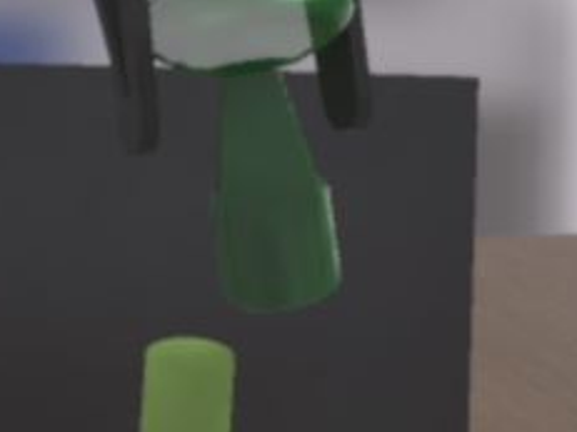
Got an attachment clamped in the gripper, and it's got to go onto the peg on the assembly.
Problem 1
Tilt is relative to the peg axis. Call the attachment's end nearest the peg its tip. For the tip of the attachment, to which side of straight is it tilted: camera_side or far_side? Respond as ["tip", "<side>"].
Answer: ["tip", "far_side"]
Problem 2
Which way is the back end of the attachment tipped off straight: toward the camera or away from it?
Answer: The back end is tipped toward the camera.
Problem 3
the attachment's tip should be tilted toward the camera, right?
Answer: yes
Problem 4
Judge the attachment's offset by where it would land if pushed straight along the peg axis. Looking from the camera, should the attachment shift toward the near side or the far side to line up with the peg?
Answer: Far side
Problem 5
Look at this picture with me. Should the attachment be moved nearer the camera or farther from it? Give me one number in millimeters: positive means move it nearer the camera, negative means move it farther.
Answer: -2.3 mm
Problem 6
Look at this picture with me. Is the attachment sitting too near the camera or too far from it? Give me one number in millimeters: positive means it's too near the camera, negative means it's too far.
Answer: +2.3 mm
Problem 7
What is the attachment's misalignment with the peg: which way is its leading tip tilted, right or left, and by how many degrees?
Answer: Right, 11.9 degrees
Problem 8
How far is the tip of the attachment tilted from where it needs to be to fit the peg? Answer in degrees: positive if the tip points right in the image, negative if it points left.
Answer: +11.9°
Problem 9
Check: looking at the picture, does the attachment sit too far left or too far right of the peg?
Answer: Too far right
